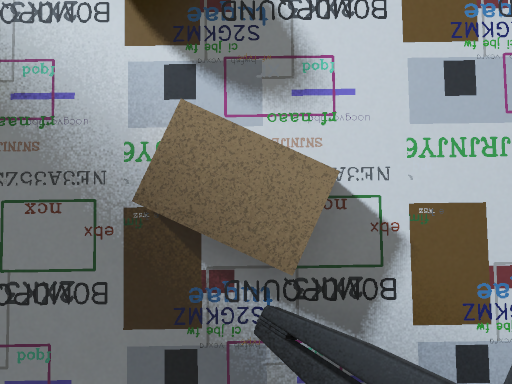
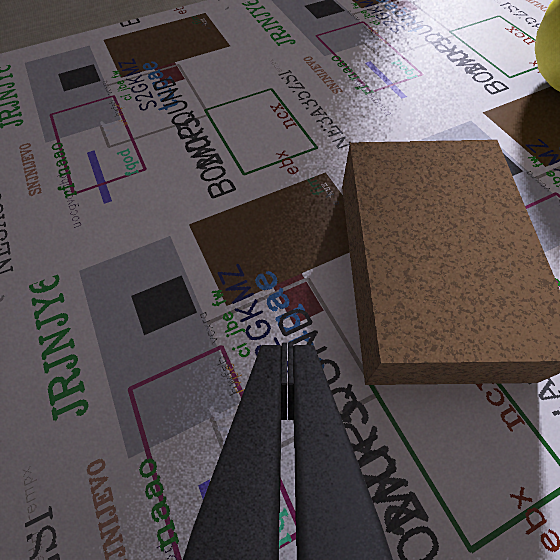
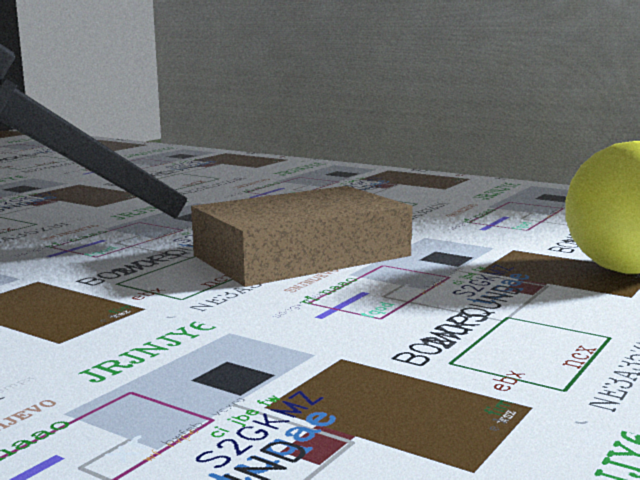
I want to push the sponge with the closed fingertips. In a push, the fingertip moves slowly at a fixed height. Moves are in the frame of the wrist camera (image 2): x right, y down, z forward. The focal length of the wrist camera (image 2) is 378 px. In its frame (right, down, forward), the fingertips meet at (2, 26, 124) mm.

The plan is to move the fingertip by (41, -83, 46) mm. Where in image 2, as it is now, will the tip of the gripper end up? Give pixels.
(376, 152)

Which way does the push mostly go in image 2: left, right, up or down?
up

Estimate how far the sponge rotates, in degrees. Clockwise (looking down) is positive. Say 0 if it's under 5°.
14
